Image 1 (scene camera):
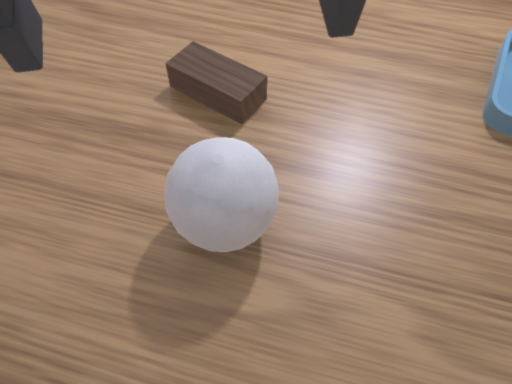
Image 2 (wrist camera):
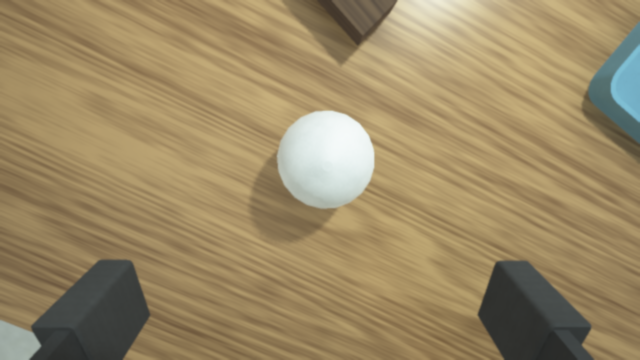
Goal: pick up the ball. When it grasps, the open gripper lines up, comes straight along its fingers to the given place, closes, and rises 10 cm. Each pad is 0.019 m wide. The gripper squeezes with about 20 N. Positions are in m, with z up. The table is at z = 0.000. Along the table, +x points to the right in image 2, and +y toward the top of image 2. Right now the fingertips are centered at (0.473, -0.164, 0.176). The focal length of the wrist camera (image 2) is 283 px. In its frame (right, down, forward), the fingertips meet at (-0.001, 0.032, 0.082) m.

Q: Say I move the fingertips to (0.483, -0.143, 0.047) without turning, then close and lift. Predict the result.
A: It's held firmly, and lifts cleanly.

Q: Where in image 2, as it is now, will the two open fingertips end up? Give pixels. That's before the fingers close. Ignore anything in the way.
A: (261, 163) and (398, 164)

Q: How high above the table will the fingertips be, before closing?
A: 0.047 m

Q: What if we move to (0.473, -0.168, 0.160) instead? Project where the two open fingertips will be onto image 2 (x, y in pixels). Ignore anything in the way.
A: (171, 273) and (457, 273)

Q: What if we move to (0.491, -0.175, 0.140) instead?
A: (241, 265) and (476, 265)

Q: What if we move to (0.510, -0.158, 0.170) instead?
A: (277, 257) and (595, 257)
